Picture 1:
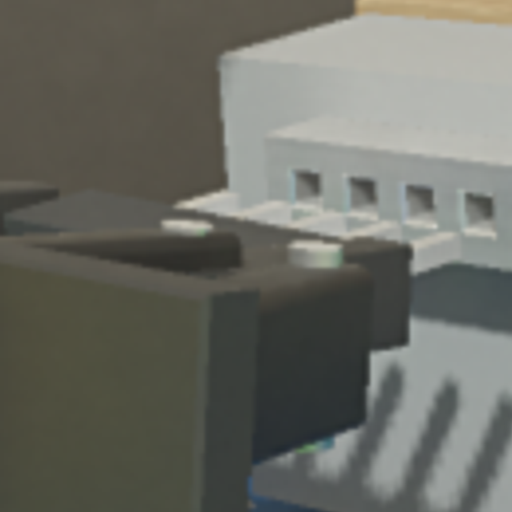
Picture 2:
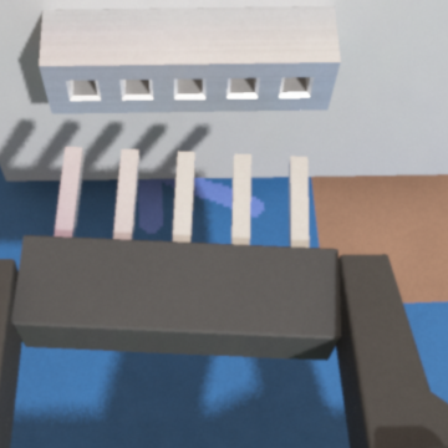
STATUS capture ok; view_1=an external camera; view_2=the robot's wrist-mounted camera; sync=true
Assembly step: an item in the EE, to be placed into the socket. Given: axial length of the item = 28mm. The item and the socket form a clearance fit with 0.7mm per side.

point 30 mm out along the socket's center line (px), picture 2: (194, 270)
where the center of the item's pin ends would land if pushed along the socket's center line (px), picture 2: (185, 85)

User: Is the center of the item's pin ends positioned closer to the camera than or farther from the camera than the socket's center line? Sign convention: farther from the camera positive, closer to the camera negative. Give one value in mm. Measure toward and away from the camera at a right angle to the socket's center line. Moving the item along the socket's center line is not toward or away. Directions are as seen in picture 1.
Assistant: 0.4

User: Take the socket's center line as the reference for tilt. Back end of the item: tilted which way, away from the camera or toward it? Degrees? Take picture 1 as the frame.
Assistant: Away from the camera, 3.3°

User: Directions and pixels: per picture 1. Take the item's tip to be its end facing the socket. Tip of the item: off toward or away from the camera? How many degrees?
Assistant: Toward, 3.3°
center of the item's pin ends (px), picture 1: (337, 223)
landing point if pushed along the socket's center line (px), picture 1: (411, 196)
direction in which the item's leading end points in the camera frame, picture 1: [0.74, -0.14, 0.66]
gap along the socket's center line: 12.4 mm

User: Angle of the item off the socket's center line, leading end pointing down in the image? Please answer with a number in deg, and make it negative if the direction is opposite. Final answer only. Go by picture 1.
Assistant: 1.3

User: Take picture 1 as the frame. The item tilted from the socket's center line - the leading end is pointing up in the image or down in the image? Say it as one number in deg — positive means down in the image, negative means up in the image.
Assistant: 1.3
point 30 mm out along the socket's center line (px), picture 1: (231, 271)
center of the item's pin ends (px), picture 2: (186, 156)
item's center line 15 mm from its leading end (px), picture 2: (181, 250)
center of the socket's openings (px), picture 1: (417, 205)
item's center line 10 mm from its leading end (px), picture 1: (269, 244)
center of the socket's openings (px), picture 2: (190, 89)
